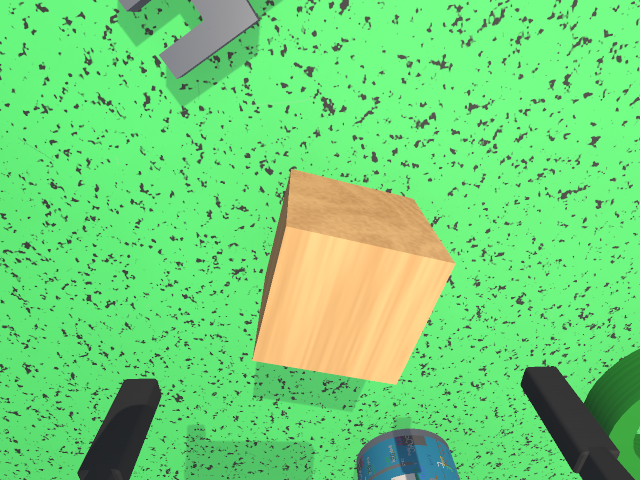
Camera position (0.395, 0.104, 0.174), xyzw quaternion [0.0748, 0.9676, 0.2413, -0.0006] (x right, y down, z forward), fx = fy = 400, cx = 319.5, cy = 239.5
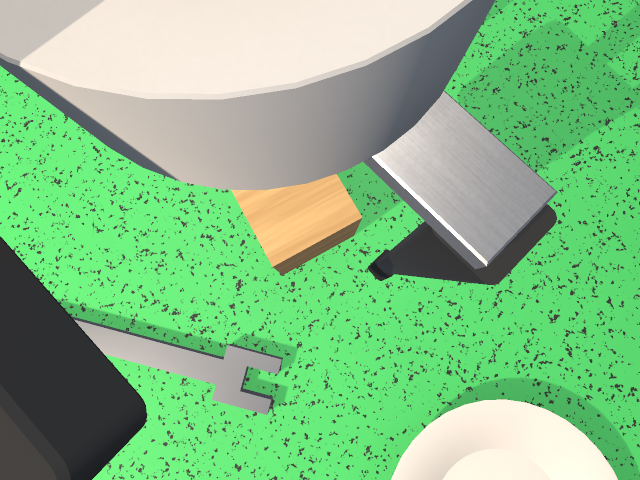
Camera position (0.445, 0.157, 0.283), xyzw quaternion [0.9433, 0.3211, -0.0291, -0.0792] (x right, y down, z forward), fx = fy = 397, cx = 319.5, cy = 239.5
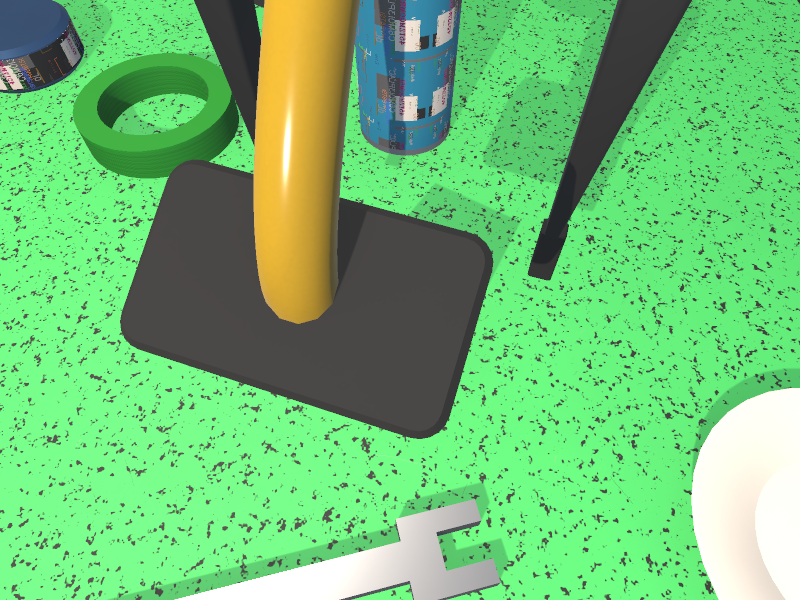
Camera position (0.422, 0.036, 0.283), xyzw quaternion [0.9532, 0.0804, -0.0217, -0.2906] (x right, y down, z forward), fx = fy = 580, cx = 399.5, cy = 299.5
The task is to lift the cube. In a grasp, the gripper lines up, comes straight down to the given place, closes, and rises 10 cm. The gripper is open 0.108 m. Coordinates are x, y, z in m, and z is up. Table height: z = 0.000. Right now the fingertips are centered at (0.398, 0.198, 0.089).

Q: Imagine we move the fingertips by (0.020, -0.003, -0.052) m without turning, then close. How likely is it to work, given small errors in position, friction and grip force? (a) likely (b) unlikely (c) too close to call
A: c

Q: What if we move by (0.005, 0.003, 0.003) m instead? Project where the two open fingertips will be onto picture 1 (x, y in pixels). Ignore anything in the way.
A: (144, 402) and (509, 391)

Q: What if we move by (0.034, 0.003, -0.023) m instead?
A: (90, 353) and (395, 344)

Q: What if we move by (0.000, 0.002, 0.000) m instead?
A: (162, 392) and (521, 381)

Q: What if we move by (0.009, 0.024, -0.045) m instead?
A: (191, 345) and (445, 338)

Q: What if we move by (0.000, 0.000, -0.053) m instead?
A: (200, 284) and (460, 278)
